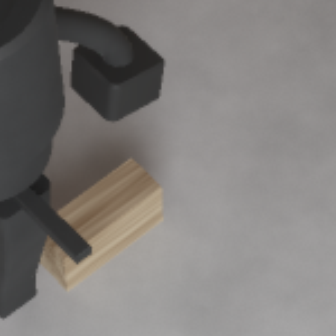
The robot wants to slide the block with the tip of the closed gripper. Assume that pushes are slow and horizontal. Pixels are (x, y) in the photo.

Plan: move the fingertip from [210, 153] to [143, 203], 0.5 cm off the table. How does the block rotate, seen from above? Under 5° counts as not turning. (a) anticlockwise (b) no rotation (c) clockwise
b
